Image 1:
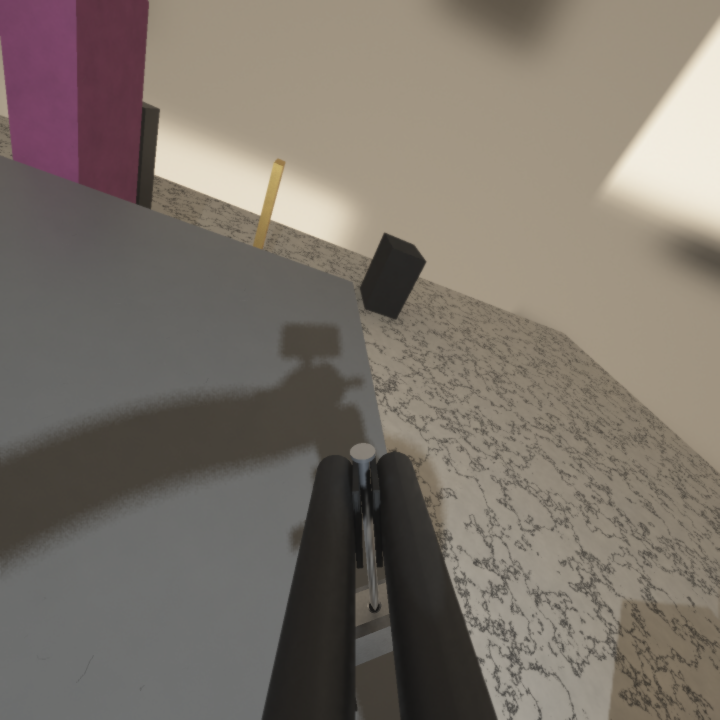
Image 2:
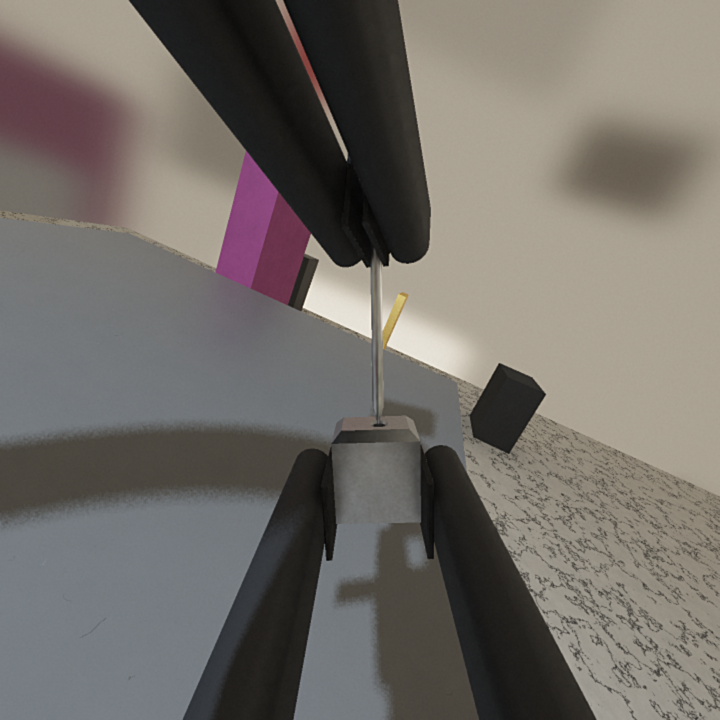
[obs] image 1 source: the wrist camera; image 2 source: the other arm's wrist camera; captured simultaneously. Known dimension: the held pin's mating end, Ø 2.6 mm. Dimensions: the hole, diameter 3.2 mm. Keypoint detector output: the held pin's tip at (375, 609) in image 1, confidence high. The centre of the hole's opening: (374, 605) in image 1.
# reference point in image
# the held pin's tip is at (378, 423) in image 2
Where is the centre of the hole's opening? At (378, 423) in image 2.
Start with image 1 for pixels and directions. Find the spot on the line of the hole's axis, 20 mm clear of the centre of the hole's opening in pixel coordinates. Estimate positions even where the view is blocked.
(372, 571)
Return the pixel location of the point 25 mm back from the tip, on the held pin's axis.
(370, 552)
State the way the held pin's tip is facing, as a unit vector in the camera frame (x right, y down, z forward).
[0.07, 0.91, 0.42]
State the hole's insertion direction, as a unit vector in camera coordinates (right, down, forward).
[0.04, 0.83, 0.55]
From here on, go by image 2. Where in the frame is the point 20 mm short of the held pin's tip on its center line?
(377, 337)
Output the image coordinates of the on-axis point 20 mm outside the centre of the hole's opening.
(376, 340)
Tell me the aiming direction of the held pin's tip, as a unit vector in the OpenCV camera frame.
[0.02, 1.00, 0.05]
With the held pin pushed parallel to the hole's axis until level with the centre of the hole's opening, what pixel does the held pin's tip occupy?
(378, 426)
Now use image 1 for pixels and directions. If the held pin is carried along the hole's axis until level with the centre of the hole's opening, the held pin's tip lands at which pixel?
(375, 610)
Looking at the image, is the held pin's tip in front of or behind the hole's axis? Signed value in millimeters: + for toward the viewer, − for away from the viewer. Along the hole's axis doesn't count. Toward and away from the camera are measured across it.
1.5
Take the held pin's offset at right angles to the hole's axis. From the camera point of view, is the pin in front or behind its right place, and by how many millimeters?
In front, 1.5 mm
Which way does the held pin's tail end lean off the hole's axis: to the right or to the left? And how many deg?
1 degree left
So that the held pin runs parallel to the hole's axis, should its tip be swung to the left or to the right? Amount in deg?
1 degree left
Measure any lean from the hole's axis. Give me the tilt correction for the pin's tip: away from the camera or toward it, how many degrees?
Away from the camera, 9°
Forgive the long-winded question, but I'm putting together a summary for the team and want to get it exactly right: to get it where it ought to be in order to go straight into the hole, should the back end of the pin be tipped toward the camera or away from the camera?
Toward
